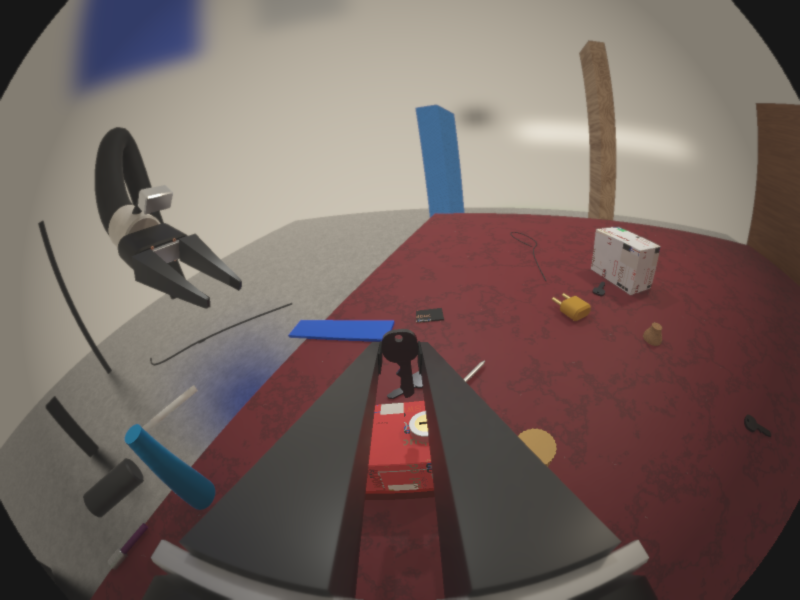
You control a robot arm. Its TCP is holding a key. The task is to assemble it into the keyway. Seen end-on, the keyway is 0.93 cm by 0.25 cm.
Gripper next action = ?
Move the key 8.9 mm right and 3.0 mm toward the camera. Then push it straight in.
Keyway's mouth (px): (426, 422)
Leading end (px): (407, 396)
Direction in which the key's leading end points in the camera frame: [0.12, 0.92, 0.38]
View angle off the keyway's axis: 44°
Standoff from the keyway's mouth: 20.9 mm
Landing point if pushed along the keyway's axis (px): (411, 421)
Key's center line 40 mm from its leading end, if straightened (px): (397, 335)
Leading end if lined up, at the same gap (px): (423, 397)
